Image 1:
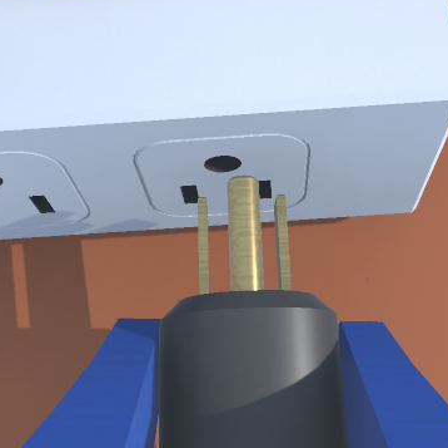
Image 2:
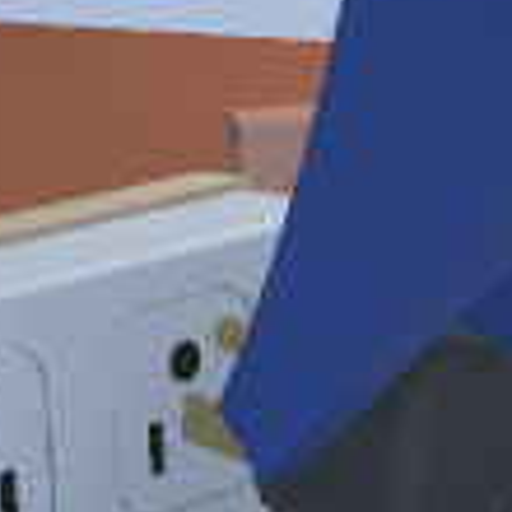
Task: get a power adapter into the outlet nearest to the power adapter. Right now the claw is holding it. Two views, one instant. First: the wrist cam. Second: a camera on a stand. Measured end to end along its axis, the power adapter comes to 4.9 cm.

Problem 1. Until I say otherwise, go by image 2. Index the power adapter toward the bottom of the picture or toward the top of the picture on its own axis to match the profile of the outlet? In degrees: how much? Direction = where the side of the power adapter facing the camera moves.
Down, 3°

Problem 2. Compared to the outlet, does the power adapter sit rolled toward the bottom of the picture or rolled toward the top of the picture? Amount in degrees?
Up, 3°

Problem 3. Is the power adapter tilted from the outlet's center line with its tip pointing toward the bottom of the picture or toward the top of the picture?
Up

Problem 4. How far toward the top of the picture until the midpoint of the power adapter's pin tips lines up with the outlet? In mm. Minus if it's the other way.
-5.1

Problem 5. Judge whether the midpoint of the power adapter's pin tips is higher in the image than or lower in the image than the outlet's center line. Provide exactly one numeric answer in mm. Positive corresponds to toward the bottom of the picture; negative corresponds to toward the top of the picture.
-5.1

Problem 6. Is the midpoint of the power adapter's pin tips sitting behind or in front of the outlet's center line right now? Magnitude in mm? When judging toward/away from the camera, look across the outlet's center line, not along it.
Behind, 1.0 mm

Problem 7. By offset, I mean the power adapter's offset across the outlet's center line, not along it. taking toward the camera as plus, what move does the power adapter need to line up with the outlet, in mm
+1.0 mm

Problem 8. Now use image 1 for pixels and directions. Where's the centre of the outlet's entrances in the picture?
[224, 179]

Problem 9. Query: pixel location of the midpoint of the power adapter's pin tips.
[241, 191]

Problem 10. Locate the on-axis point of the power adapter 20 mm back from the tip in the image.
[247, 319]

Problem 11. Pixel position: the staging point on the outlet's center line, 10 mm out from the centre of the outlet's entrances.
[227, 236]

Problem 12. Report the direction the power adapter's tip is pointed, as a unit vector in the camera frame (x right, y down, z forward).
[-0.04, -0.93, 0.36]

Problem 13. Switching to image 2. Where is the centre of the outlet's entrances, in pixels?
[188, 402]

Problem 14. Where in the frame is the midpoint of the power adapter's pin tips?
[220, 371]

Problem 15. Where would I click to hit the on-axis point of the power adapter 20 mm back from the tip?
[319, 407]

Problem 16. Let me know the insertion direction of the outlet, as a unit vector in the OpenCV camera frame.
[-0.73, -0.01, 0.69]

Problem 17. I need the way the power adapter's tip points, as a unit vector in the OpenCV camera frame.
[-0.72, -0.13, 0.69]

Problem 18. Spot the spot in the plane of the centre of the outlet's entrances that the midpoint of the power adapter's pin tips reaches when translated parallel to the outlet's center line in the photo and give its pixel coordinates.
[200, 367]

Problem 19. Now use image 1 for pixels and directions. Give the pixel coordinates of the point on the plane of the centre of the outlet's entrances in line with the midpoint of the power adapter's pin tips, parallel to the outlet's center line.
[240, 167]
